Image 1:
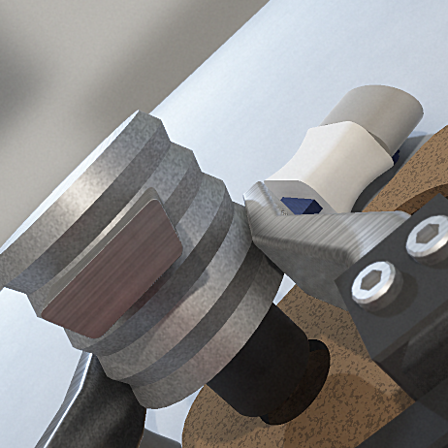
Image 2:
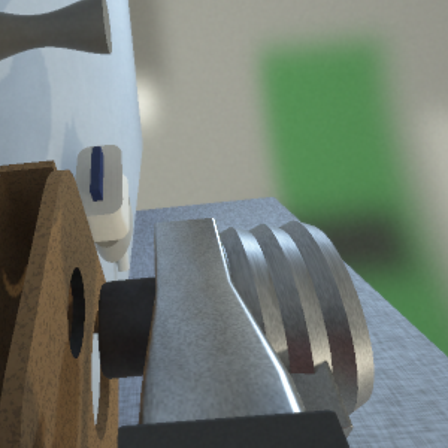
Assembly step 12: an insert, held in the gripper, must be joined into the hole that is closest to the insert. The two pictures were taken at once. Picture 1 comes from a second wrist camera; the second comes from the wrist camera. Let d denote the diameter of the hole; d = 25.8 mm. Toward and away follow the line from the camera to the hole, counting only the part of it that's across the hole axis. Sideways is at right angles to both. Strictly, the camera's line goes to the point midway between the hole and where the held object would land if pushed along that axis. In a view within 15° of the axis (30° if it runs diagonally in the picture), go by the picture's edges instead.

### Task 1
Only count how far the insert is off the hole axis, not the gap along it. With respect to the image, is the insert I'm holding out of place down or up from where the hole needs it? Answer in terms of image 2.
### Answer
down

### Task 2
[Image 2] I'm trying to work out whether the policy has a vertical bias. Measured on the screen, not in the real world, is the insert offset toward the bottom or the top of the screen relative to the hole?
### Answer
Bottom

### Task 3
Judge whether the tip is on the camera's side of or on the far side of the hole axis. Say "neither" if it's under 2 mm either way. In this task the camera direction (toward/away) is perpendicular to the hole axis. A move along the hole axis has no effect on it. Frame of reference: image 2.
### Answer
camera's side

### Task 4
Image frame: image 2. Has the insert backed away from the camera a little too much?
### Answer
No
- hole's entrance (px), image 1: (292, 380)
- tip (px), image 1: (272, 372)
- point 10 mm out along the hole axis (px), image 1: (267, 356)
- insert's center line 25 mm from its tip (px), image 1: (203, 308)
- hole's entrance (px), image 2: (77, 310)
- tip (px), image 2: (104, 327)
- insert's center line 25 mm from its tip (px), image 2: (184, 319)
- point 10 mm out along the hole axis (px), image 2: (107, 307)
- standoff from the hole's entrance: 9.5 mm
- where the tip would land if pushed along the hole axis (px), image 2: (74, 330)
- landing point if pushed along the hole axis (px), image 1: (297, 395)
